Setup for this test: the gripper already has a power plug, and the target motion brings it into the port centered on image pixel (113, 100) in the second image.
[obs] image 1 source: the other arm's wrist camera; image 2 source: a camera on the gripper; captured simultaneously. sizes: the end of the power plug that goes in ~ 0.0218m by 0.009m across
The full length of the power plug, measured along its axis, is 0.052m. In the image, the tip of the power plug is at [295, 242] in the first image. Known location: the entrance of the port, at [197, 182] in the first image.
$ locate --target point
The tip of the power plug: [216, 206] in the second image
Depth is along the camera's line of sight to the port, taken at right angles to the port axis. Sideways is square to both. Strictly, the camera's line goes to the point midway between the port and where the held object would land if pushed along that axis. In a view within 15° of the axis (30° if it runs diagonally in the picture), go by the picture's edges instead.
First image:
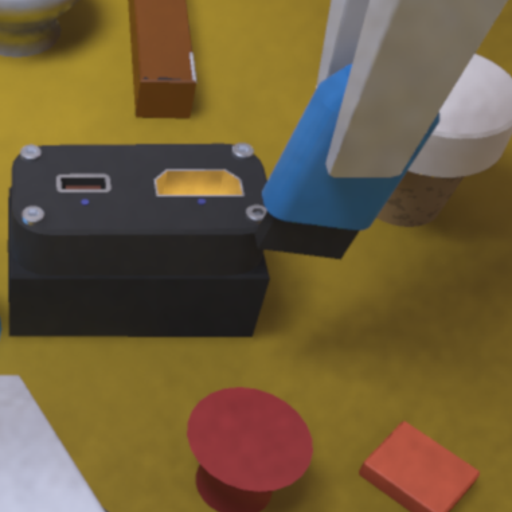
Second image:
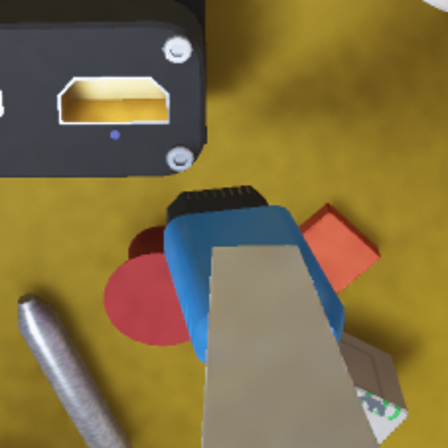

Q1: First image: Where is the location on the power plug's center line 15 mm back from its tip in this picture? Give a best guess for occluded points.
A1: [320, 201]

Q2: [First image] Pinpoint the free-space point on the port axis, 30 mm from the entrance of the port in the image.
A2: [215, 96]

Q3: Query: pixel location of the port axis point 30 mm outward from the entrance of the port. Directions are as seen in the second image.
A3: [101, 166]

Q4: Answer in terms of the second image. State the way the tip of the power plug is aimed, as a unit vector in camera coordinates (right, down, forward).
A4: [-0.21, -0.32, 0.92]

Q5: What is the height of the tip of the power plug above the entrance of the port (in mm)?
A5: 2.1

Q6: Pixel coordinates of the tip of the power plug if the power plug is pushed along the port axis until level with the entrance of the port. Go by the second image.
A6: [215, 201]

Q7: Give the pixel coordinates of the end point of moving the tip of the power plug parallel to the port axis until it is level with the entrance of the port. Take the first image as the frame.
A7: [294, 247]

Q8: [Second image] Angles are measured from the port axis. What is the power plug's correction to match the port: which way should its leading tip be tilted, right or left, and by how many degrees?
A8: Right, 10 degrees

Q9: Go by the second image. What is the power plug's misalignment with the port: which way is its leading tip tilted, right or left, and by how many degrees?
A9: Left, 10 degrees

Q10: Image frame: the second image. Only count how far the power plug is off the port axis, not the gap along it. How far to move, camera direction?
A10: 22.9 mm toward the camera.

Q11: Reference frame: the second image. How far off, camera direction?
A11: 22.9 mm too far from the camera.

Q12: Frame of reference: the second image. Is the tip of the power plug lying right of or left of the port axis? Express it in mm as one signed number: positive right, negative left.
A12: 23.0

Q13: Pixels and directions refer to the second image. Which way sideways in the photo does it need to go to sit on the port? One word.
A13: left

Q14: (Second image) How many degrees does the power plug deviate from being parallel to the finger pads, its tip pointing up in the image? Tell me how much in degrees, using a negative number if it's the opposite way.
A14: 0
